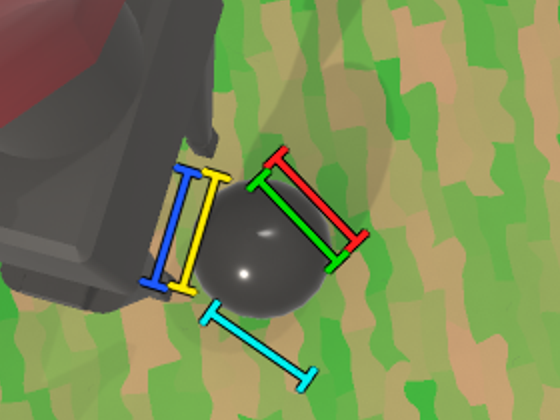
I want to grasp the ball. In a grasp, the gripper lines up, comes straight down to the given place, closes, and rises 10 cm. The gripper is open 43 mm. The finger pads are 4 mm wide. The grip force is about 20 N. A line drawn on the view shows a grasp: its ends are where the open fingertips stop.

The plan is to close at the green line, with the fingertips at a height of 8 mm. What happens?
A finger hits the ball on the way in.
